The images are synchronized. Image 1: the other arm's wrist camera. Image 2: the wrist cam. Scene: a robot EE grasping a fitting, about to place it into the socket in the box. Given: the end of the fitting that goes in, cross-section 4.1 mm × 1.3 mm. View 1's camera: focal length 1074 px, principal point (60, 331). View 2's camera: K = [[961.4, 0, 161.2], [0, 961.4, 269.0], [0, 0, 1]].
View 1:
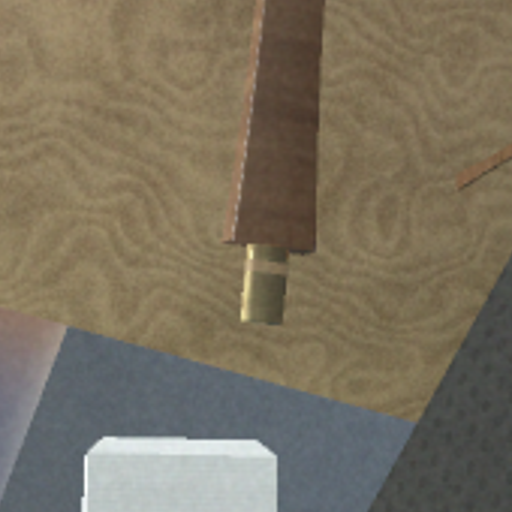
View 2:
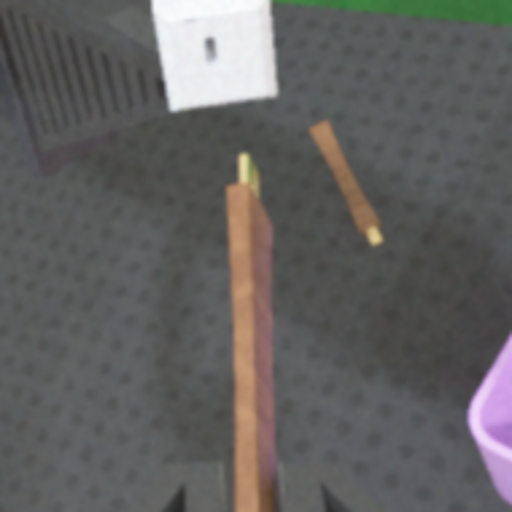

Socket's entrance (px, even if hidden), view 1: (158, 441)
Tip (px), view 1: (261, 323)
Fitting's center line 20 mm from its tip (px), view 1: (280, 115)
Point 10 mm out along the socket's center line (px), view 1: (159, 331)
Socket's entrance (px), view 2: (210, 51)
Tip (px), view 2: (248, 165)
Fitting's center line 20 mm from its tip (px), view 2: (251, 290)
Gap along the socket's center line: 11 mm
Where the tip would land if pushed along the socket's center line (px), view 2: (240, 110)
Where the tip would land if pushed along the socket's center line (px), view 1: (262, 446)
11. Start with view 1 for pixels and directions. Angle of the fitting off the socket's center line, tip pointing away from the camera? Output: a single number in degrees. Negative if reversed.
4
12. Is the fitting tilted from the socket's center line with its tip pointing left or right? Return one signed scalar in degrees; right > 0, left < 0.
-5
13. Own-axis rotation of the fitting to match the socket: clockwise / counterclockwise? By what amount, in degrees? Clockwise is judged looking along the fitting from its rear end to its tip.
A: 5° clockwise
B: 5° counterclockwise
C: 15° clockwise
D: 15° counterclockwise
C
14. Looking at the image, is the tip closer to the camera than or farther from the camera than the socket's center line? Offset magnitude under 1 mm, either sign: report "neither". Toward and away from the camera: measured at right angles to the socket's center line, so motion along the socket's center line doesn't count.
Farther
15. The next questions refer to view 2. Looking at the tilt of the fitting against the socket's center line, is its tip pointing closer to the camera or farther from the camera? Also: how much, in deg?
5° closer
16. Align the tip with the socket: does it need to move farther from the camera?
No
